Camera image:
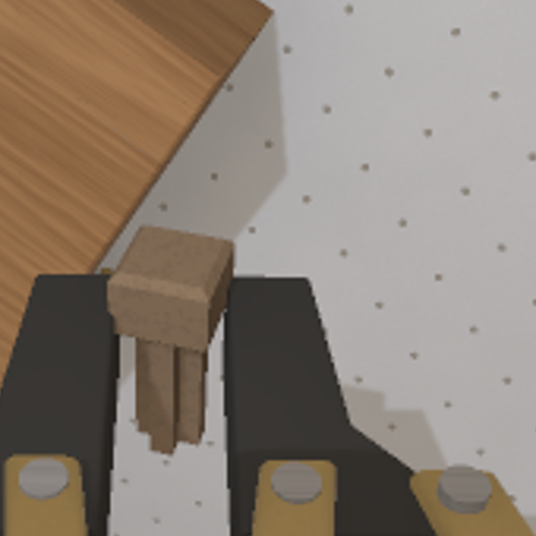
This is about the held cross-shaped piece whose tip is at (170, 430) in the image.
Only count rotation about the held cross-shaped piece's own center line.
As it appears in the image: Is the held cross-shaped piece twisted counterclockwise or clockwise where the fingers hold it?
clockwise
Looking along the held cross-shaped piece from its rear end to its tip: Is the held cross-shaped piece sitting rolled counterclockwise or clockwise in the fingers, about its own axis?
clockwise
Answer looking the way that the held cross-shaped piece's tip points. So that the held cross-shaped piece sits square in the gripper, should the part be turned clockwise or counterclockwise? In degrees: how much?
16° counterclockwise
